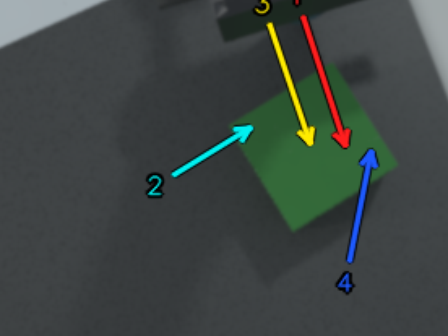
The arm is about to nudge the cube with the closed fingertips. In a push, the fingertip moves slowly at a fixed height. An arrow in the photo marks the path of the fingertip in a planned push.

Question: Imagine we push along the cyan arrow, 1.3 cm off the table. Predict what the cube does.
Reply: It slides, and turns clockwise by about 25° (seen from above).
